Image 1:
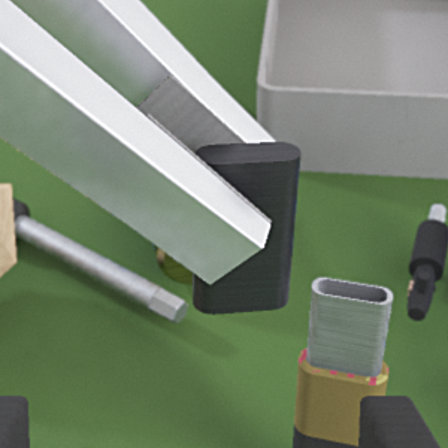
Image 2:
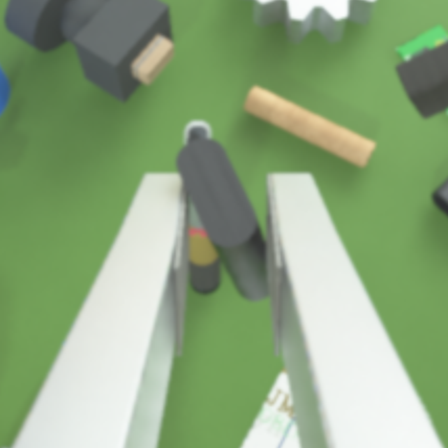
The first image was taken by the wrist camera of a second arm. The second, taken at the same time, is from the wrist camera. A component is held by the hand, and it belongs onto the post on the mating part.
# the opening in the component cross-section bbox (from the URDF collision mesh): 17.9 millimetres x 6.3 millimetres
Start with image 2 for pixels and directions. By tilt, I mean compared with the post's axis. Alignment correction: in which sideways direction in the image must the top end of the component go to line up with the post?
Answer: Right
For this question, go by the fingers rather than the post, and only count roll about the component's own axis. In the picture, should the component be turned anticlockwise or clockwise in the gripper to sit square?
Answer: clockwise
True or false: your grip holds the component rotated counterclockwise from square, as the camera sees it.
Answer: True
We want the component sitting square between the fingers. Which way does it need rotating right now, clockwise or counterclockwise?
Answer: It needs rotating clockwise, by 24°.
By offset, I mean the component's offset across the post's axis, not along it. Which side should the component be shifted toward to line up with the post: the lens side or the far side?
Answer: the far side
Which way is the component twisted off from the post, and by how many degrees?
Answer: Counterclockwise, 24°
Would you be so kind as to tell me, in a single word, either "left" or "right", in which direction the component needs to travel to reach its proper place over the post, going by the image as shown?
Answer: left
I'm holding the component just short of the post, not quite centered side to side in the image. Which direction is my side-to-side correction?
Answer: Leftward.
